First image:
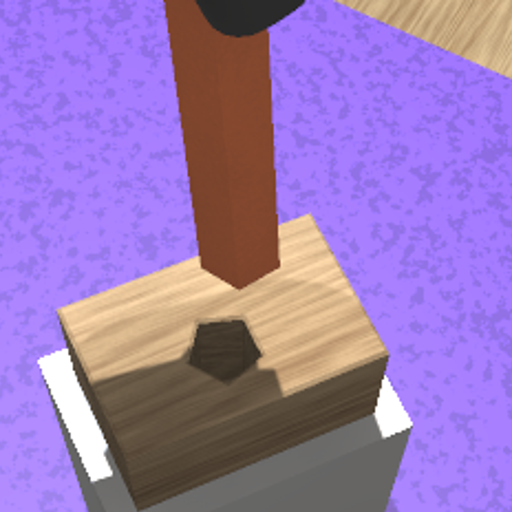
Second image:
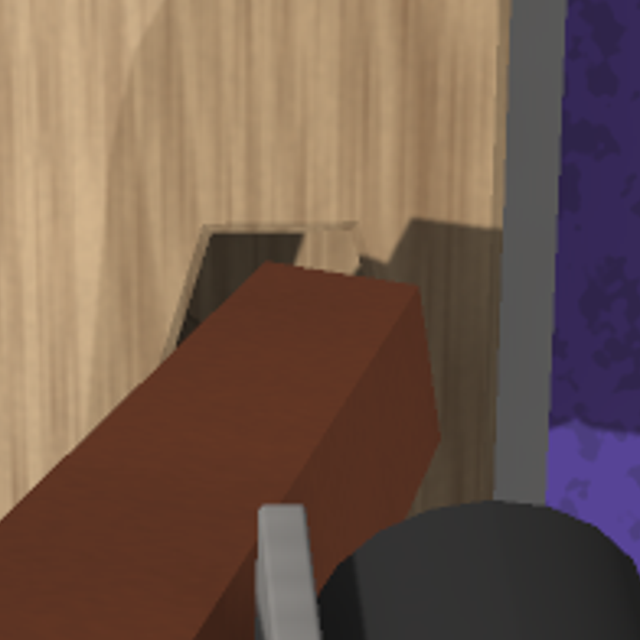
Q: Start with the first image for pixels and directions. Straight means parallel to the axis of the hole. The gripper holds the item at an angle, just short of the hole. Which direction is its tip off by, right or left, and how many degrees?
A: Right, 3 degrees
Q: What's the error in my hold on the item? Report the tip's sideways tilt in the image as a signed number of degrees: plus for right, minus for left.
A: 3°
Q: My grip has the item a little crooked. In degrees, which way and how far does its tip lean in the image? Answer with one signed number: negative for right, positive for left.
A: -3°
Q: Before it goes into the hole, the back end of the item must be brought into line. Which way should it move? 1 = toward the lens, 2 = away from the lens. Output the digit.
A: 1
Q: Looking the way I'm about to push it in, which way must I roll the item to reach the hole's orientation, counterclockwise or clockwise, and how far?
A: Counterclockwise, 8°.
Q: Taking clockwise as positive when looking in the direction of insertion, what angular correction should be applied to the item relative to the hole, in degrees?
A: -8°
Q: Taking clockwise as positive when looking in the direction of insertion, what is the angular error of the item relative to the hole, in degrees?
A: 8°
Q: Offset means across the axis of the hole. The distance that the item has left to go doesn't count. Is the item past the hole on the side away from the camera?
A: No
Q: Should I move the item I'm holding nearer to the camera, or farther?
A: I should move it farther.
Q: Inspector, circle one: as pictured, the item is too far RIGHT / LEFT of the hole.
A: Right
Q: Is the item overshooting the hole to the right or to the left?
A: right
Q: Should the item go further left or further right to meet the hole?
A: left
